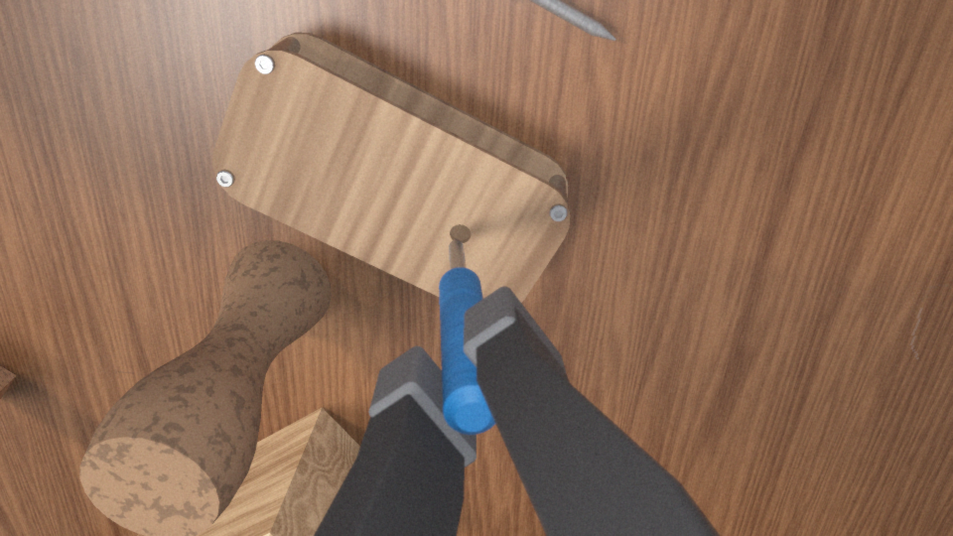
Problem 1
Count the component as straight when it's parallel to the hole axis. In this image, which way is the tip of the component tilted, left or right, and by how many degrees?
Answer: Left, 7 degrees

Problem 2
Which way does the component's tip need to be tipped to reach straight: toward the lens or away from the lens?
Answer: Toward the lens, by 8°.

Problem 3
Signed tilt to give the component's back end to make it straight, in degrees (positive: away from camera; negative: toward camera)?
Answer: +8°

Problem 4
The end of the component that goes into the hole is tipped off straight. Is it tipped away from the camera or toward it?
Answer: away

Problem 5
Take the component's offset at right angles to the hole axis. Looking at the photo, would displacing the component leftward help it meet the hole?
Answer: No

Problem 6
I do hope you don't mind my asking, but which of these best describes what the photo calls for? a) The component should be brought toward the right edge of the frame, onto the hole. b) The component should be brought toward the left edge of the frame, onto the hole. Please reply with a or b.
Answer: a

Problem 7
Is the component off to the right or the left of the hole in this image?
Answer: The left
